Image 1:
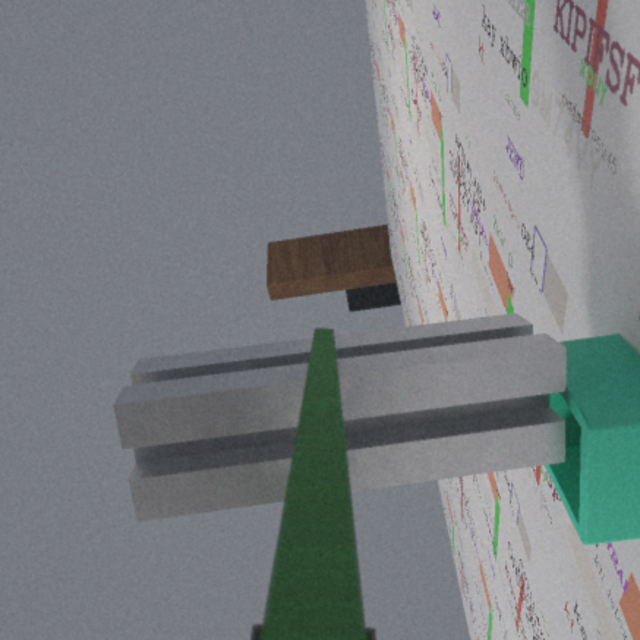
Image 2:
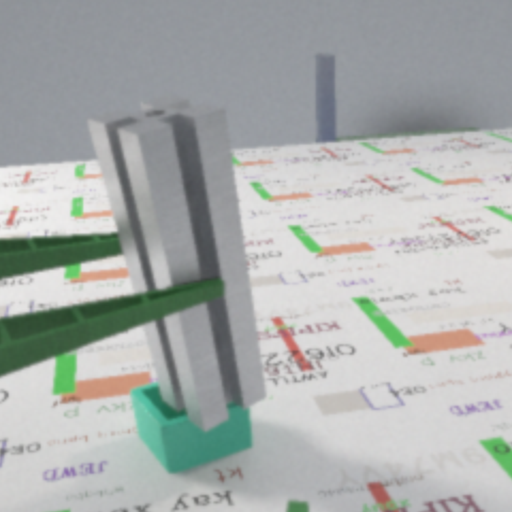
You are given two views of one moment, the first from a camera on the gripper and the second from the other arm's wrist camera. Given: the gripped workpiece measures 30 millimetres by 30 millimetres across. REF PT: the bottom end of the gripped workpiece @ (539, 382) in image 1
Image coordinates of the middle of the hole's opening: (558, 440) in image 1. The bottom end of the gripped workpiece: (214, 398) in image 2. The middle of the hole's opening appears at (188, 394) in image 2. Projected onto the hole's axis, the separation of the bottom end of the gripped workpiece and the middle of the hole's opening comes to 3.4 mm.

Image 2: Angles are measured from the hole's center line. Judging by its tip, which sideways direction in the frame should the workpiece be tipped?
Left

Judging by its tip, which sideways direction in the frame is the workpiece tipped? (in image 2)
Right

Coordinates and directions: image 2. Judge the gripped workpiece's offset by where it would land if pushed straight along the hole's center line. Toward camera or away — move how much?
12 mm away from the camera.

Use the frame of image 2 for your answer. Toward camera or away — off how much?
12 mm toward the camera.

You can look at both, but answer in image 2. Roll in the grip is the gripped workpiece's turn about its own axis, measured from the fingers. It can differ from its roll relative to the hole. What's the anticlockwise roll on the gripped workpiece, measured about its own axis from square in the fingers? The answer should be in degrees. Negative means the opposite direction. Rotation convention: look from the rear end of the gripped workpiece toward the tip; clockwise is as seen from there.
10

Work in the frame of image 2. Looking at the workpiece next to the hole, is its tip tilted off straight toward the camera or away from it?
Its tip is tilted off away from the camera.

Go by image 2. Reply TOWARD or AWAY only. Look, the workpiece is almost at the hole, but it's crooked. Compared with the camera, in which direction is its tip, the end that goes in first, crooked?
AWAY

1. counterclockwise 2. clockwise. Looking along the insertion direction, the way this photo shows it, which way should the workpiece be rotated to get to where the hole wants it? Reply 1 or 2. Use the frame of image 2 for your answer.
2

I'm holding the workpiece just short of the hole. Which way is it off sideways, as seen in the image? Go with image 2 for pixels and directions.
Right.

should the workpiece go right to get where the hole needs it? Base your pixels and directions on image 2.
no
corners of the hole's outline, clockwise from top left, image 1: (540, 361), (581, 427), (579, 525), (541, 449)
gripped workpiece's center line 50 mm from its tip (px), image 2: (190, 282)
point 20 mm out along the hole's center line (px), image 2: (182, 350)
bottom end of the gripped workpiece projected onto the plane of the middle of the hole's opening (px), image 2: (215, 406)
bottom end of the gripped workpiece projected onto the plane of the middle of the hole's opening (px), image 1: (552, 381)

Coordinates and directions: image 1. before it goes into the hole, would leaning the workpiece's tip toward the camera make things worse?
no
